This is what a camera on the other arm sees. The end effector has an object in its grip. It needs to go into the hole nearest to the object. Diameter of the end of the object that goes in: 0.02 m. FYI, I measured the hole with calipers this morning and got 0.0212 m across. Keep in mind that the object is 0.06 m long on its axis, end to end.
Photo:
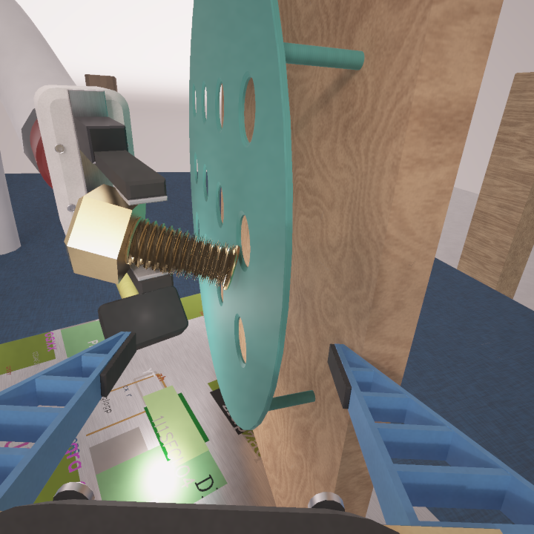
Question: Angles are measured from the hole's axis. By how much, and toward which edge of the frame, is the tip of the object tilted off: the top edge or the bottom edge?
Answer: 20.0° toward the bottom edge

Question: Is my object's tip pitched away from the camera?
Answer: No.

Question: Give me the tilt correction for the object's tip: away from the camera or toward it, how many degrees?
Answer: Away from the camera, 6.9°

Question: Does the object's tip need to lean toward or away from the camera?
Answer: It needs to lean away from the camera.

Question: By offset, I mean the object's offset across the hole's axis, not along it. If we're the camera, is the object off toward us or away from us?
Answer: away from us

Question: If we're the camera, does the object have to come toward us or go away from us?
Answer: toward us

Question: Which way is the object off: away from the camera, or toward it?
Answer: away

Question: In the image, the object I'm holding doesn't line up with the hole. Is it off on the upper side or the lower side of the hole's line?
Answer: lower

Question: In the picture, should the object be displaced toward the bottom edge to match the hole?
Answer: No
